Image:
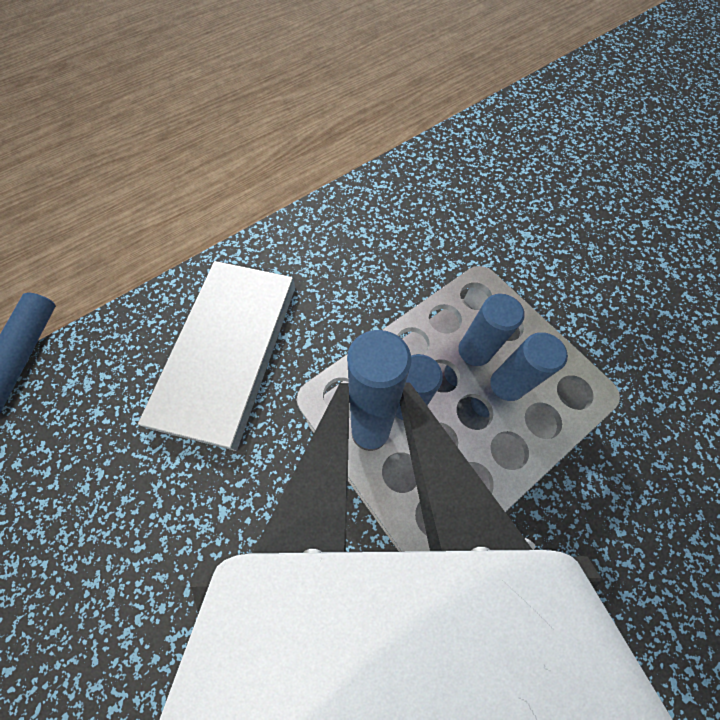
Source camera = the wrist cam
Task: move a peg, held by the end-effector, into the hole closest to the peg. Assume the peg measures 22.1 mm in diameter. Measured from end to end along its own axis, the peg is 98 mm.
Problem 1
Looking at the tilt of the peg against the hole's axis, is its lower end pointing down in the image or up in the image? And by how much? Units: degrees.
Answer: 3 degrees down
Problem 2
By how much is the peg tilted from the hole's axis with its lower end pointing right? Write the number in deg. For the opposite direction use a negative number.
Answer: 0
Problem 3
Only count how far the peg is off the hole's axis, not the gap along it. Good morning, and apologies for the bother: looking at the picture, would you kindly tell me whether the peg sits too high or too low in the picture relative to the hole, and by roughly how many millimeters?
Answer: Too low, by 1 mm
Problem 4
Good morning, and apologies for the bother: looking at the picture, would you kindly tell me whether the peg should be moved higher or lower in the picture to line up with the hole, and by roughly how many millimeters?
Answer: Higher, by 1 mm
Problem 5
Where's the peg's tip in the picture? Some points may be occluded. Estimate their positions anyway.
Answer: (370, 430)
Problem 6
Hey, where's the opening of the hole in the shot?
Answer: (370, 431)
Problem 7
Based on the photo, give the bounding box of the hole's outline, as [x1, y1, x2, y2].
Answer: [351, 413, 388, 450]
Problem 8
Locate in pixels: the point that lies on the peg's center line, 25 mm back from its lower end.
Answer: (372, 417)
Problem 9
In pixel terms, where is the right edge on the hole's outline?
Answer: (388, 431)
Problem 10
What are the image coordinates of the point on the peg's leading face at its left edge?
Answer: (354, 430)
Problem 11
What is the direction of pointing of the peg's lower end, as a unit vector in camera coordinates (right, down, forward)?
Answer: [0.00, 0.44, 0.90]
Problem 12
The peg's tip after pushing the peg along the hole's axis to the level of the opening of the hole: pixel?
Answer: (370, 433)
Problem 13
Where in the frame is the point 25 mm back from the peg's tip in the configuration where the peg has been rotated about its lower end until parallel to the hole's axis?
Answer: (372, 420)
